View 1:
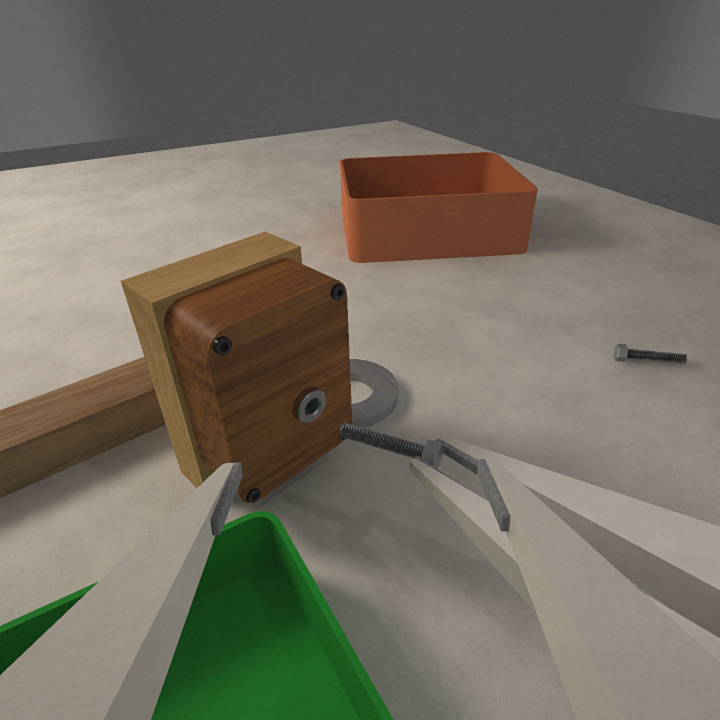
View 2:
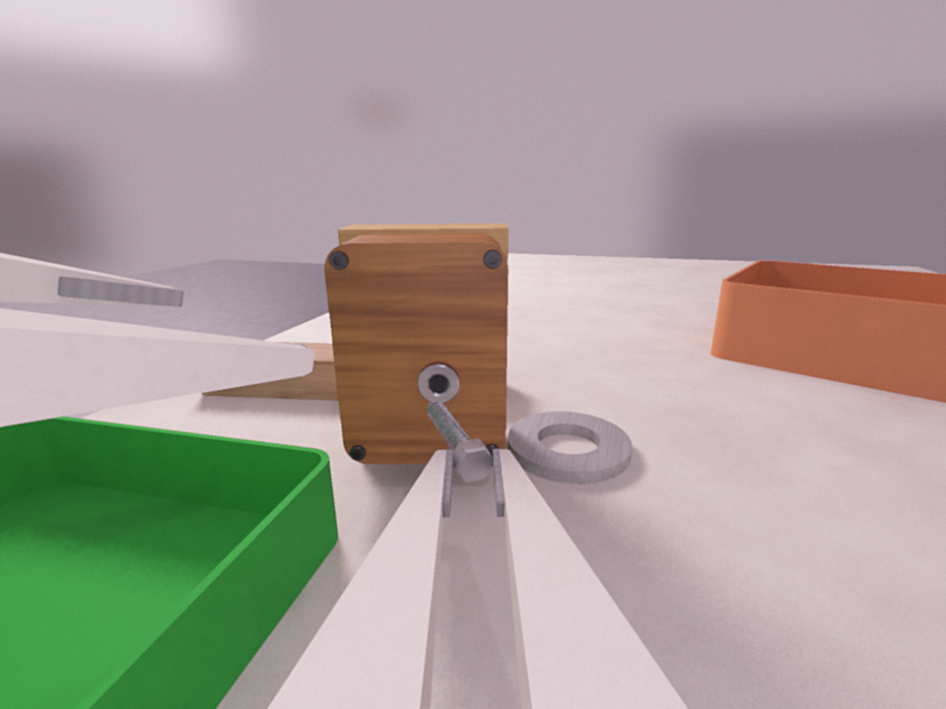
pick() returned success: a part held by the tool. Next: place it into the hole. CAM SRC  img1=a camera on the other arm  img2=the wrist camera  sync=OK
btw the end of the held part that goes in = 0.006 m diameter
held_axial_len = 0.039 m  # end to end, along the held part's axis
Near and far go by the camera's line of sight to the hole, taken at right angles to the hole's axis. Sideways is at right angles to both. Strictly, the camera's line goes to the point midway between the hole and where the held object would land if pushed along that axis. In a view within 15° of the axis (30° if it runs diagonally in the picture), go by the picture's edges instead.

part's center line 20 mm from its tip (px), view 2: [453, 434]
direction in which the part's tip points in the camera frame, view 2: [-0.33, -0.27, 0.90]
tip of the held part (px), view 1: [342, 429]
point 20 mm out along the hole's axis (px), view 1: [346, 430]
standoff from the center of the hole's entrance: 18 mm
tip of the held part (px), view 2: [435, 408]
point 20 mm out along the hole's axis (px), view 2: [434, 409]
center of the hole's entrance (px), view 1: [312, 407]

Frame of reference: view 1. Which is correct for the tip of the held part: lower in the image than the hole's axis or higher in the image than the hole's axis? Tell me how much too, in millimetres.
0 mm
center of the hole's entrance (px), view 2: [438, 384]

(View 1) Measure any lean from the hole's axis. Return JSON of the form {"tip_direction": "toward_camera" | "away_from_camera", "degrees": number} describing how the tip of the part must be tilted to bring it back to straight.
{"tip_direction": "away_from_camera", "degrees": 10}
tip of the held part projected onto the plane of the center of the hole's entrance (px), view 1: [313, 408]
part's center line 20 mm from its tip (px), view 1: [390, 443]
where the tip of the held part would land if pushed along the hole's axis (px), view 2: [438, 387]

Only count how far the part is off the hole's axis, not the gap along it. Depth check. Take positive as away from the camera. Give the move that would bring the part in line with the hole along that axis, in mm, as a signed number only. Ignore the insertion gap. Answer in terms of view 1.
-1

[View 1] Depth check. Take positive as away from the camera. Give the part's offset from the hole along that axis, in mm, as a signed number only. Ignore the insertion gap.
+1

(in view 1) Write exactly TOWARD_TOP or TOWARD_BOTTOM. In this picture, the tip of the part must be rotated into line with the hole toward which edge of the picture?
TOWARD_TOP
